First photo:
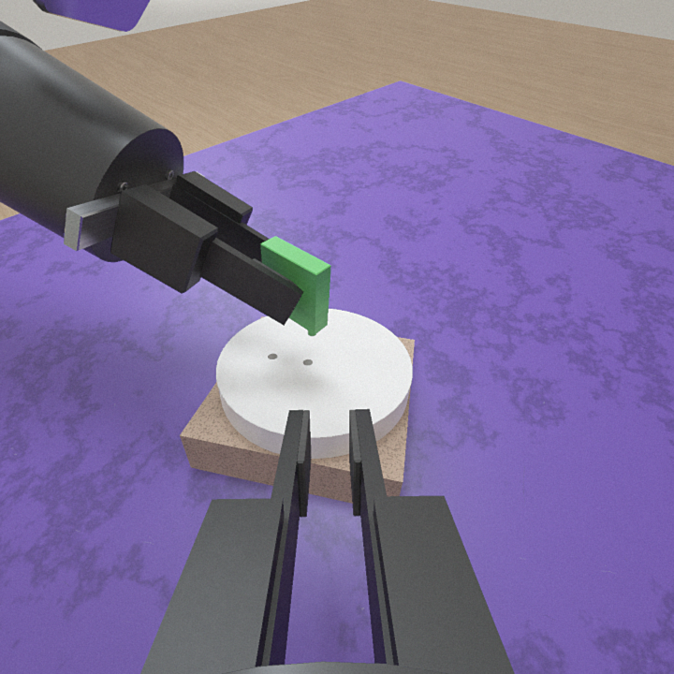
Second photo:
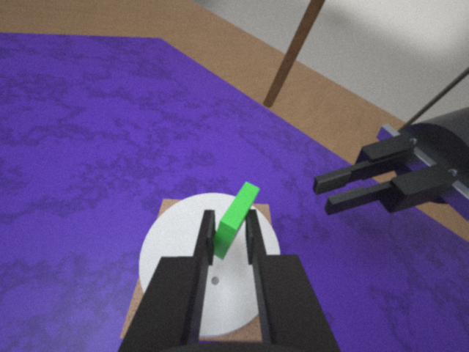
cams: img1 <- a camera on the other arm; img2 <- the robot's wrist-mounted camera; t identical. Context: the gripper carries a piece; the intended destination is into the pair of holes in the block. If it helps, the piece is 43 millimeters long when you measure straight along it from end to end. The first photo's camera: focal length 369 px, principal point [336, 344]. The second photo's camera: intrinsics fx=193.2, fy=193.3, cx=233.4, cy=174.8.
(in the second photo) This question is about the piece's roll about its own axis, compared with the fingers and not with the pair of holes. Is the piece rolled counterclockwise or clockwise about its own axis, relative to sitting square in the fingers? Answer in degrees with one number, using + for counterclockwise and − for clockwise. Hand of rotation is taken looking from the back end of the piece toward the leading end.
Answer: -27
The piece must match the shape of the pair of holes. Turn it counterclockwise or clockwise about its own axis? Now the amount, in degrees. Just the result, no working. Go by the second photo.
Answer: counterclockwise, 26 degrees
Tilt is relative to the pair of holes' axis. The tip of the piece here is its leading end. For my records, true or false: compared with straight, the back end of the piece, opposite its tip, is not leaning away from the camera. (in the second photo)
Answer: False
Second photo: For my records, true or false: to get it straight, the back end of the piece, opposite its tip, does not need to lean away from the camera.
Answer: True
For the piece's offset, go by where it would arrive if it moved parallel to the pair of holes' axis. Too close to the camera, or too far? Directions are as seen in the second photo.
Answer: Too far.
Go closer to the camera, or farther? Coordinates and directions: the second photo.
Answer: Closer.
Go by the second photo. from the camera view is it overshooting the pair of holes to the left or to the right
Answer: to the right
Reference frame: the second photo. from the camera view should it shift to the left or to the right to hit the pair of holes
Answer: to the left
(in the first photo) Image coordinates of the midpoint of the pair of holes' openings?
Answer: [290, 359]
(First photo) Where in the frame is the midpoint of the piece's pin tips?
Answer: [296, 324]
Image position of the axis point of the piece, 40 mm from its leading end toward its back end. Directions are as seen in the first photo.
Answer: [295, 259]
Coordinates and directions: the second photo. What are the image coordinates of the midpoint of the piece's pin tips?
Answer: [226, 240]
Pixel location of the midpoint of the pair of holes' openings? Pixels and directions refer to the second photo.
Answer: [216, 265]
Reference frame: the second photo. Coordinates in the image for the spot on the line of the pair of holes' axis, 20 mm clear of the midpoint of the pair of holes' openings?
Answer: [216, 255]
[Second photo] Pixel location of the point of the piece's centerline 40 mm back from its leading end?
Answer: [241, 205]
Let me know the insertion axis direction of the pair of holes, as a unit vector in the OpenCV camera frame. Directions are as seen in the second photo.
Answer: [-0.08, 0.68, 0.73]
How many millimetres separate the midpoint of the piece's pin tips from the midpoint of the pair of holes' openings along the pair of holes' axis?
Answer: 30.8 mm
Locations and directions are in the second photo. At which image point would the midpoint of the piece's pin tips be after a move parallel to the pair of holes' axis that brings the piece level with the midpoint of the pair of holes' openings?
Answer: [224, 256]
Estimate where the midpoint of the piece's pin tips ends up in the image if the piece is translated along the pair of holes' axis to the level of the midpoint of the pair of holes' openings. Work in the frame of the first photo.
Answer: [298, 368]
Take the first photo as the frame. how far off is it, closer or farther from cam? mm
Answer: closer, 8.2 mm
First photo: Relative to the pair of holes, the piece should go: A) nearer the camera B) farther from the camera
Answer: B
